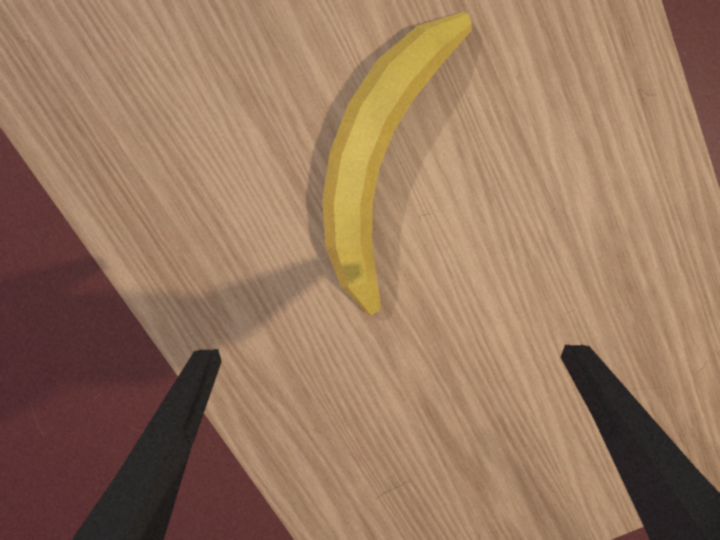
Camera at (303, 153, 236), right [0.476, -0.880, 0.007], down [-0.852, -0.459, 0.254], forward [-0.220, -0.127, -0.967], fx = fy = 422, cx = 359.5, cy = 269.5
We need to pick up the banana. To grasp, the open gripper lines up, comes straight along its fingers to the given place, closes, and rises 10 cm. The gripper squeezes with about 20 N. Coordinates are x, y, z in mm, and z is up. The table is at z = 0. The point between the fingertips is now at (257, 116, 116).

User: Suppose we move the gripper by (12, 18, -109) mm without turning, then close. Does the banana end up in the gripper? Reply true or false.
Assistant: true

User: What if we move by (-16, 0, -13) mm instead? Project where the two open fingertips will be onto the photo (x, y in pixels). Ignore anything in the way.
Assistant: (213, 374) and (517, 370)

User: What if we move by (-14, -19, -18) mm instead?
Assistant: (268, 386) and (558, 382)
